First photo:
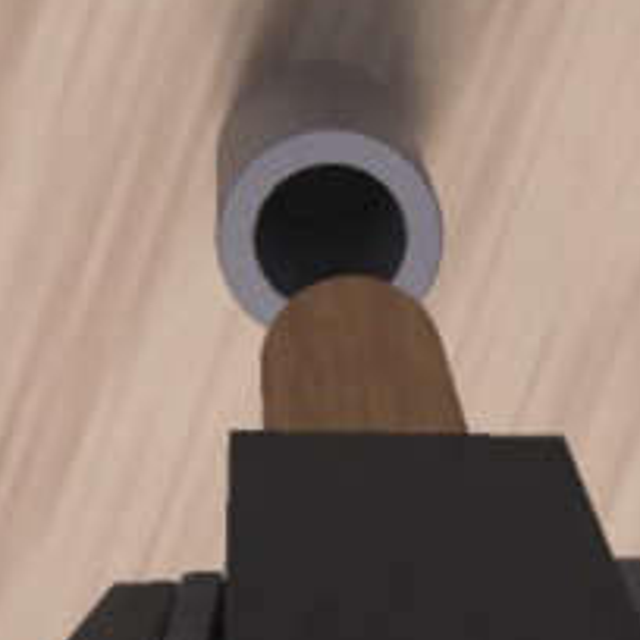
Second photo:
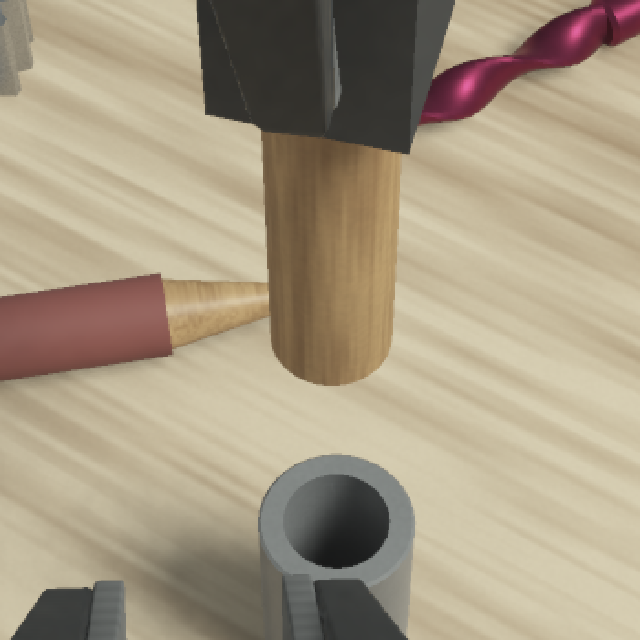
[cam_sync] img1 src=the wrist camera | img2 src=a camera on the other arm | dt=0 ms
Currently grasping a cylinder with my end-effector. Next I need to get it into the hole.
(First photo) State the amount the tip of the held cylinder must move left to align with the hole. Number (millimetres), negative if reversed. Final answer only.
-0.1
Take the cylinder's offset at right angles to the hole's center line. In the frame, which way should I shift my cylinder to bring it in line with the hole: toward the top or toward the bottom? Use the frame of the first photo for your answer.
bottom
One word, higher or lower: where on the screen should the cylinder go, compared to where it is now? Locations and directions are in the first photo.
lower
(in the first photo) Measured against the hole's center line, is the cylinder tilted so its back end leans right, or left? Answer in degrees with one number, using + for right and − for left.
0
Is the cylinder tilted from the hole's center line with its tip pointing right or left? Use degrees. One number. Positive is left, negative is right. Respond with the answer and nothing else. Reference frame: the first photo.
0
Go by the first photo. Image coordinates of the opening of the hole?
(330, 238)
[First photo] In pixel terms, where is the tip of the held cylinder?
(352, 362)
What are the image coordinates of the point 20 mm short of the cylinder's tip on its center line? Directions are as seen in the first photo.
(368, 456)
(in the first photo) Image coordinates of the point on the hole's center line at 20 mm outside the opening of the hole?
(341, 301)
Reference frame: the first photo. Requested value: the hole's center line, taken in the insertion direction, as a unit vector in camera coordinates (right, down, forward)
[-0.10, -0.23, 0.97]
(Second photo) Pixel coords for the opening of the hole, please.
(336, 520)
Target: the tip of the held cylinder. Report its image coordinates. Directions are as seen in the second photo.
(331, 338)
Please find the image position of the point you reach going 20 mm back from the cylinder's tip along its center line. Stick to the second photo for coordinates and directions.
(331, 219)
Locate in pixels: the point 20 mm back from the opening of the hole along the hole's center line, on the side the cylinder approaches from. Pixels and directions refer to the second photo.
(337, 433)
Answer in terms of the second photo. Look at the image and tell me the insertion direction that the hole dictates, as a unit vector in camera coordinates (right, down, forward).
[0.03, 0.57, 0.82]
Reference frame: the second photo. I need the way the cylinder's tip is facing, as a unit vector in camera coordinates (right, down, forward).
[0.03, 0.57, 0.82]
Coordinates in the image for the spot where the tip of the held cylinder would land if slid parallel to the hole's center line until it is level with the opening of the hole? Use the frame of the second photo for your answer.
(330, 520)
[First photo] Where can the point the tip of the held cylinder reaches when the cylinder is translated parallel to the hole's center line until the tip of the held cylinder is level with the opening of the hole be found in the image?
(329, 230)
